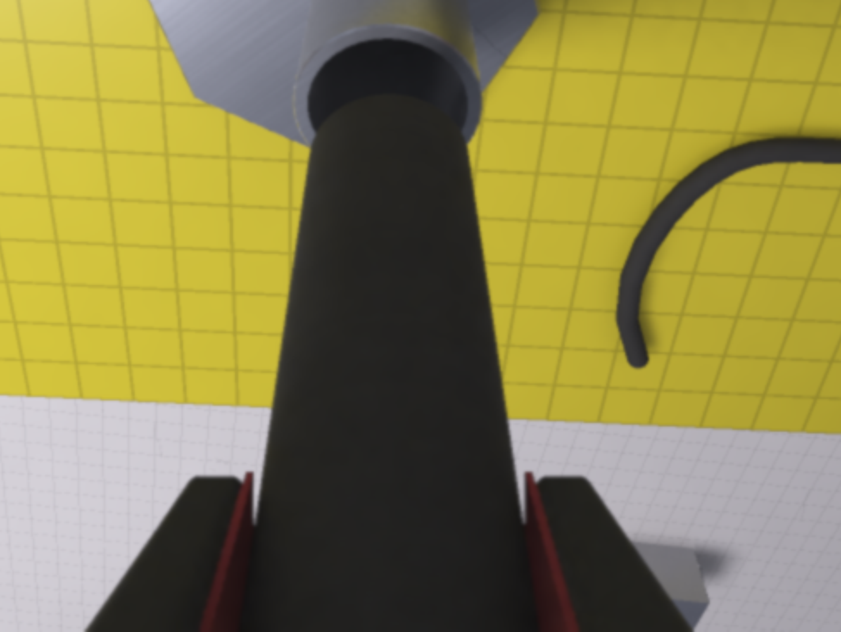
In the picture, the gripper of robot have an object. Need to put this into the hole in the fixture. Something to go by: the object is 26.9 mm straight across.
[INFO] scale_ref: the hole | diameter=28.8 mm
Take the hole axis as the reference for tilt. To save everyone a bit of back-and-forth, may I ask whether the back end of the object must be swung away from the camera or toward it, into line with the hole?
Away
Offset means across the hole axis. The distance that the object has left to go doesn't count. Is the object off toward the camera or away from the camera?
away from the camera
